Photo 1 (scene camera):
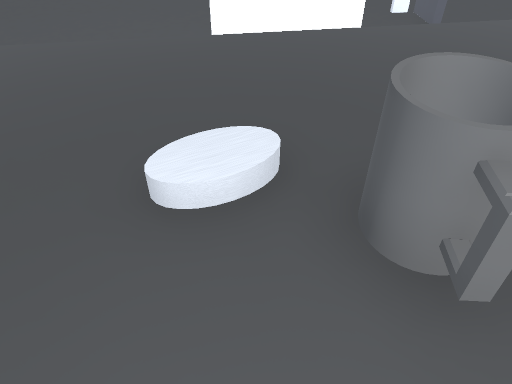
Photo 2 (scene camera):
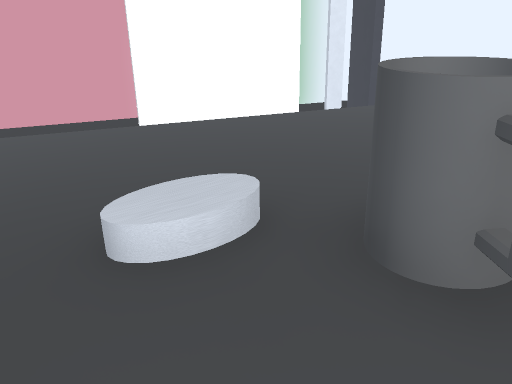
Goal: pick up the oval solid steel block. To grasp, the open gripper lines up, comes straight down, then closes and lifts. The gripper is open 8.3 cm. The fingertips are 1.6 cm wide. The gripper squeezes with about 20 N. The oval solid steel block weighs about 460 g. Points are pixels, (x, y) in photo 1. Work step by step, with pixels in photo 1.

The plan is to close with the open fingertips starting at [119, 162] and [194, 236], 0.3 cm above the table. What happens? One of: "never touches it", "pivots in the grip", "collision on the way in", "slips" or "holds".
Way in: clear.
The fingers overlap it by 1.6 cm from their tips.
They meet a corner or a slope.
That's too steep for friction to hold.
Answer: slips
